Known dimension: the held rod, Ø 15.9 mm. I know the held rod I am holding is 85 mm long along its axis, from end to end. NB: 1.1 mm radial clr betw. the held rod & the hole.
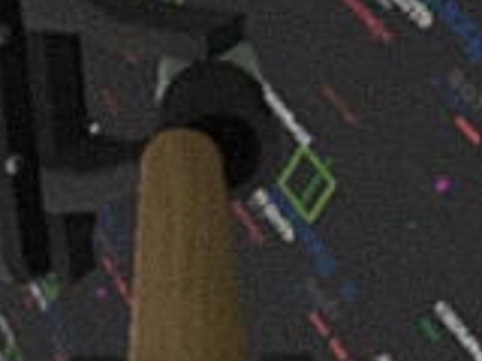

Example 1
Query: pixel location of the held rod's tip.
x=181, y=164
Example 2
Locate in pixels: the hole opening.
x=218, y=153
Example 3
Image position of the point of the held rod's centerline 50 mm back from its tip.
x=186, y=302
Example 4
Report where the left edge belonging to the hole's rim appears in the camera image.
x=173, y=156
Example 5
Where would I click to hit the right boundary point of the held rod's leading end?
x=220, y=161
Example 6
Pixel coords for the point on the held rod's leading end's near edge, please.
x=178, y=128
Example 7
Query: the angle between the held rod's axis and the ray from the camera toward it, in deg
25.2 degrees
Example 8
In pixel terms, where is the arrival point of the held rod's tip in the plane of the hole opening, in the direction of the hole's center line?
x=181, y=162
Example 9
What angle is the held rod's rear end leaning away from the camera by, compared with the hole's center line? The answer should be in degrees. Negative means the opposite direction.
-1.3
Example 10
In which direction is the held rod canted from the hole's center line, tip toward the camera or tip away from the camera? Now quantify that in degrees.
Away, 1.3 degrees
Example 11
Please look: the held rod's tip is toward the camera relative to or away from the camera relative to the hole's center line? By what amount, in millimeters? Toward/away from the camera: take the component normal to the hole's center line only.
Away, 1.4 mm
